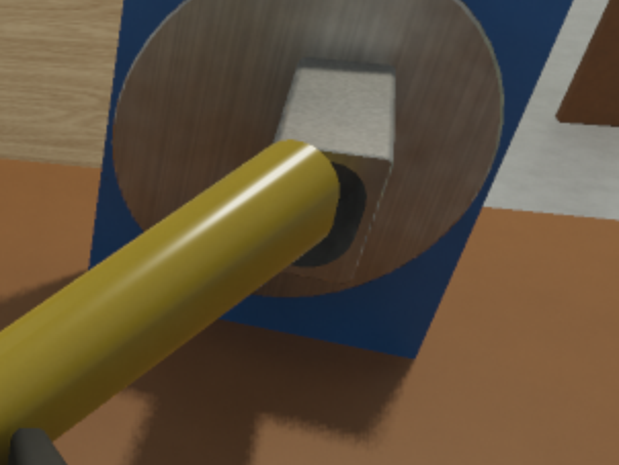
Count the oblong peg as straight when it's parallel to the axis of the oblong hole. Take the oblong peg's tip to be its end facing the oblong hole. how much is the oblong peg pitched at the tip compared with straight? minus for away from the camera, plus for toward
+14°

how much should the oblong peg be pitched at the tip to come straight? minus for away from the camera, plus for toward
-14°

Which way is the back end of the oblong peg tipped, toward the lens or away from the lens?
Away from the lens

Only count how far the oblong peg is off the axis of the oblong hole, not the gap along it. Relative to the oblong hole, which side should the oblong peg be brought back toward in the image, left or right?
Right

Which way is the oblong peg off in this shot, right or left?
It's off to the left.

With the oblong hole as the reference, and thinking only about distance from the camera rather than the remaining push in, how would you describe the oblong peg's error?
Closer to the camera than the target

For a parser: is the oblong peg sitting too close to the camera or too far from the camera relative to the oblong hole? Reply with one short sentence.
It is too close to the camera.

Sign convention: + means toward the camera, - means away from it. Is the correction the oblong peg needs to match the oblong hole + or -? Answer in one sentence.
The correction is -.

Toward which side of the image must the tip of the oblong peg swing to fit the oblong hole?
Left
